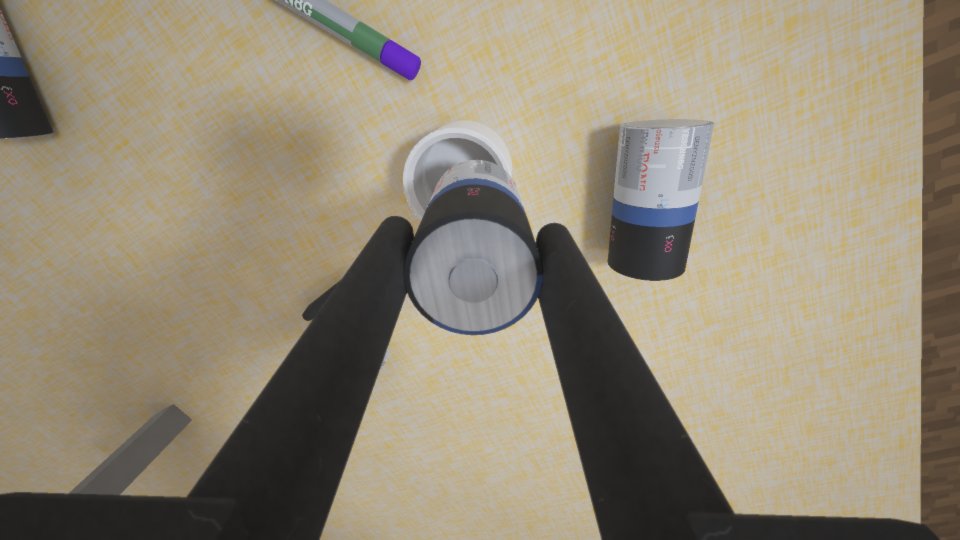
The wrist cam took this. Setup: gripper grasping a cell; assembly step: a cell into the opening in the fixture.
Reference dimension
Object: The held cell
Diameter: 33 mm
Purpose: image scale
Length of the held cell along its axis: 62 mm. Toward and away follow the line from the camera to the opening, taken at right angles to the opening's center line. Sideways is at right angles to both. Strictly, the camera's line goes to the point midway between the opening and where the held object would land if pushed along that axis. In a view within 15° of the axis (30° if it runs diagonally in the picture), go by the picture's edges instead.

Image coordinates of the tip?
(476, 203)
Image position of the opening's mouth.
(456, 185)
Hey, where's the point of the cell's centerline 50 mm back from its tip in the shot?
(474, 259)
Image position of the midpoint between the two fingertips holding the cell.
(474, 251)
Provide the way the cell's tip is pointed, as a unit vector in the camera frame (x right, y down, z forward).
[0.00, -0.45, 0.89]
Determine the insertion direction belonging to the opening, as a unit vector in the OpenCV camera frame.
[0.09, -0.44, 0.89]
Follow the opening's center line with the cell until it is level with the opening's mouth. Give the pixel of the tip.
(478, 198)
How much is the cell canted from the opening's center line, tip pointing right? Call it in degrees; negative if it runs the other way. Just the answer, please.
-4
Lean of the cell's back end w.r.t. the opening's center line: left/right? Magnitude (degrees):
right, 4°
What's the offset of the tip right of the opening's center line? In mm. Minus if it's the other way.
9.9
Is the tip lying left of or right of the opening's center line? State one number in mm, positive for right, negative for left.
9.9
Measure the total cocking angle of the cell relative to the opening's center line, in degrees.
5°
